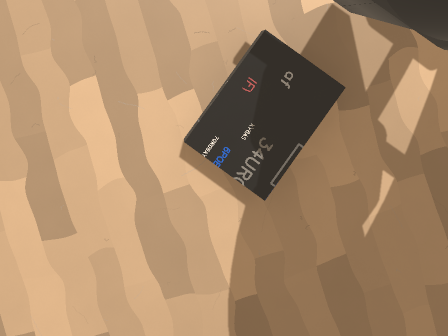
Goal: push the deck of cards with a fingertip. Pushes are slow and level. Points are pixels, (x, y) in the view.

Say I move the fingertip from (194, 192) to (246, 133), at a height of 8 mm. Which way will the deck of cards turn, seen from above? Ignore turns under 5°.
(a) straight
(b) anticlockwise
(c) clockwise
a
